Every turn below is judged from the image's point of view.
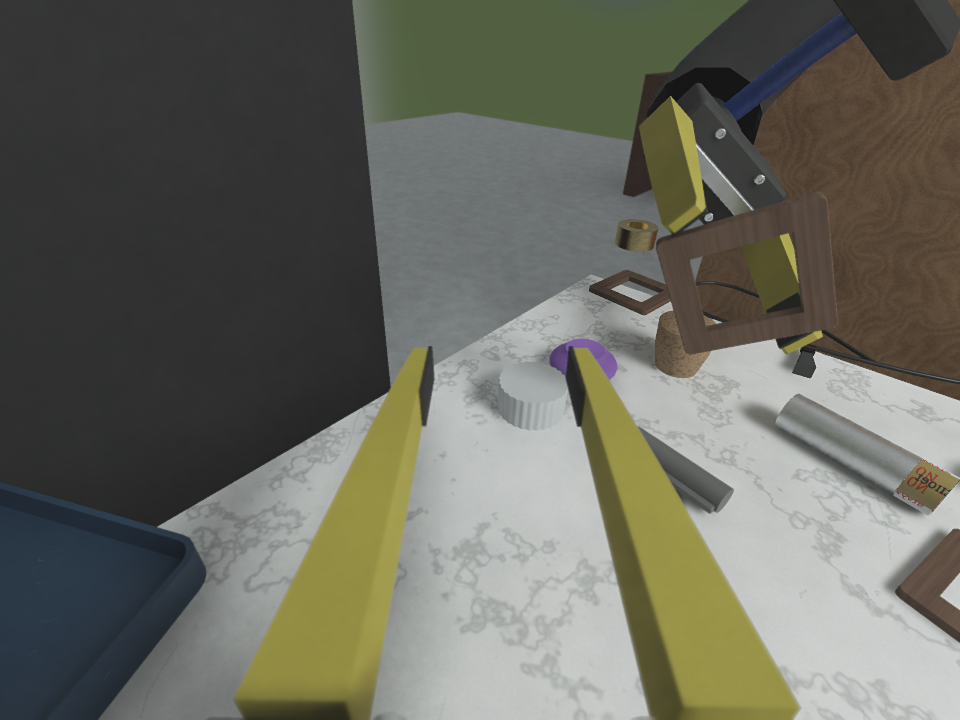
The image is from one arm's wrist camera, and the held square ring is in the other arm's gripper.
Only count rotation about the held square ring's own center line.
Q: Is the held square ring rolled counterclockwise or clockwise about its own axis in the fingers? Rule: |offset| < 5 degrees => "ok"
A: clockwise
